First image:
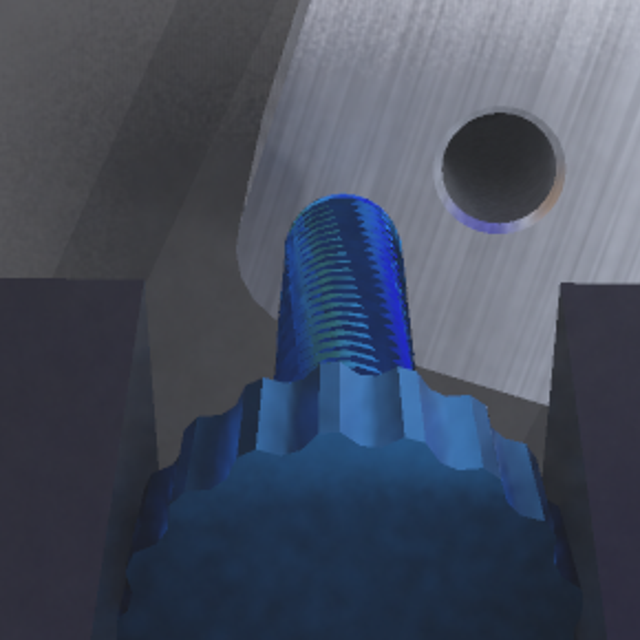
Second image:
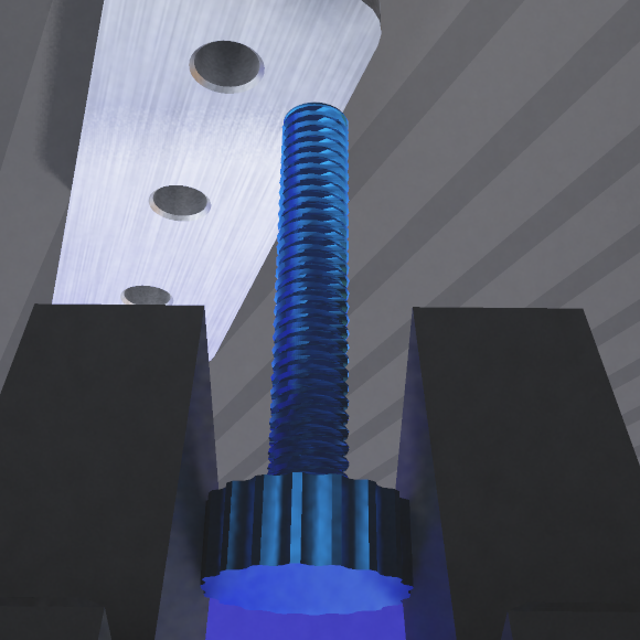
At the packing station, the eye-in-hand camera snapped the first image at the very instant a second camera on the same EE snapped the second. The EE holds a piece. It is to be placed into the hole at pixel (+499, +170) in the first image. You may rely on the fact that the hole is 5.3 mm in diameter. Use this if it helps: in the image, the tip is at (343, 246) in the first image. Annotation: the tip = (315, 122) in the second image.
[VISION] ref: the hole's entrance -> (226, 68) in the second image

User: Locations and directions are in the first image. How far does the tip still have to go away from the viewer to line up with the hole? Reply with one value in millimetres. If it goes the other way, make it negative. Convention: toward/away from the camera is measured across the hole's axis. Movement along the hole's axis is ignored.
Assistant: -1
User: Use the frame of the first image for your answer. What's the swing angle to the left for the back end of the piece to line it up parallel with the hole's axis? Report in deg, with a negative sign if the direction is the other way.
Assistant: 0.7
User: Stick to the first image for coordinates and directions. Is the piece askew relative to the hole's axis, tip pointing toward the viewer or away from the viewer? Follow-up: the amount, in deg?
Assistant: toward, 0.4°
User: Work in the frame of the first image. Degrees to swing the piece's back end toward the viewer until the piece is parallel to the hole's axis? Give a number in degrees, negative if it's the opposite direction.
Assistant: 0.4
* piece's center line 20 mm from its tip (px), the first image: (346, 433)
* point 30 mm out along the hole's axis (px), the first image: (572, 424)
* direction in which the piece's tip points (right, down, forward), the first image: [-0.01, -0.26, 0.96]
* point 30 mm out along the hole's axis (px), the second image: (200, 419)
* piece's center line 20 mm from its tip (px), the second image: (310, 364)
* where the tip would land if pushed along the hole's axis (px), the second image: (315, 54)
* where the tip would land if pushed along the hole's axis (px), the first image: (344, 202)
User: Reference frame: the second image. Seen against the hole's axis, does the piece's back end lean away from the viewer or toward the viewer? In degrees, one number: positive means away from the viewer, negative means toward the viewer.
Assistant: -0.3
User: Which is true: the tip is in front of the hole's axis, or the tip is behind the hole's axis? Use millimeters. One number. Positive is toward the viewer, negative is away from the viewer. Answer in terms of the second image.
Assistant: 2
